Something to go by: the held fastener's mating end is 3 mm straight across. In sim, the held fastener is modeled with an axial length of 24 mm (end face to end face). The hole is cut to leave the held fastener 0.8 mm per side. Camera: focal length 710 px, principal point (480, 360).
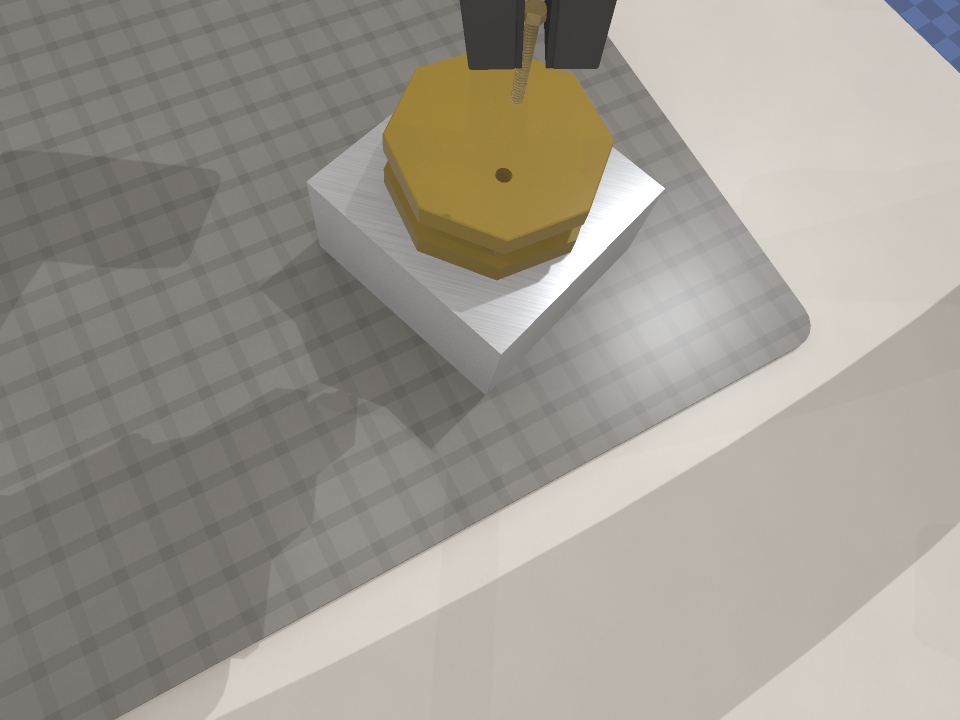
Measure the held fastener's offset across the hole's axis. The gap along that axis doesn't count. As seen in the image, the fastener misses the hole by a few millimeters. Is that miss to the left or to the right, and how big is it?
To the left, 1.0 mm
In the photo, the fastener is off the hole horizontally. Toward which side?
The left side
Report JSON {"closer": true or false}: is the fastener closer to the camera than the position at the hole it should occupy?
{"closer": true}
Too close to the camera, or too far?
Too close.
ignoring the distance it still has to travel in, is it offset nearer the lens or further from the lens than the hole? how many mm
nearer the lens, 0.7 mm
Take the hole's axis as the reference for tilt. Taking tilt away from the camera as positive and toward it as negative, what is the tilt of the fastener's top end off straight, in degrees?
+4°
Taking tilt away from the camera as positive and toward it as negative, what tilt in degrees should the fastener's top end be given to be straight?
-4°
